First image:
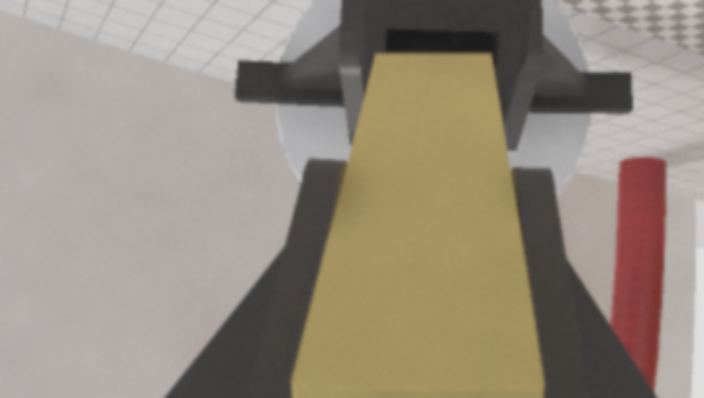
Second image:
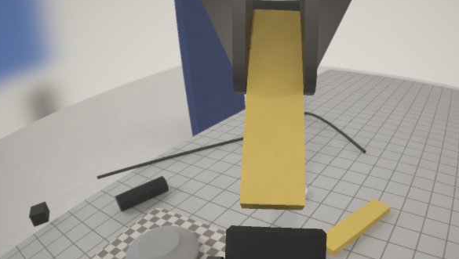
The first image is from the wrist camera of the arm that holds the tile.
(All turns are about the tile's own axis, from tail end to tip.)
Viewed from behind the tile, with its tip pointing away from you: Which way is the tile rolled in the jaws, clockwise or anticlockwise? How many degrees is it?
anticlockwise, 2 degrees
